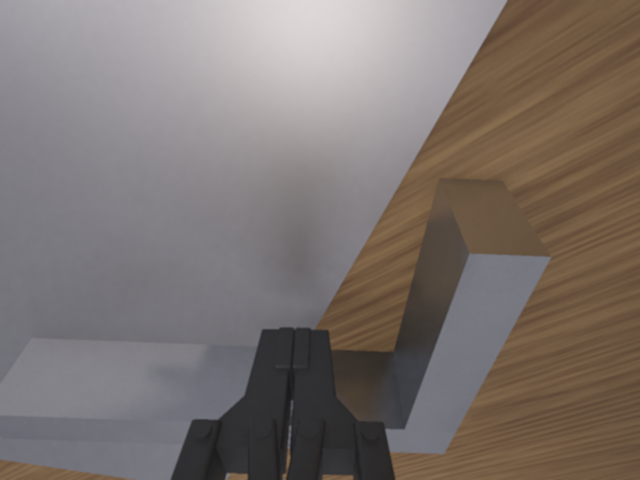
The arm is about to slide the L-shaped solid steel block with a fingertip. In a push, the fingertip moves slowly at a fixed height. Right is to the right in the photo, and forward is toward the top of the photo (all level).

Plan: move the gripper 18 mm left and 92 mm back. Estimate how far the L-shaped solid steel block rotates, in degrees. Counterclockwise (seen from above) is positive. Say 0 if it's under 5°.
0
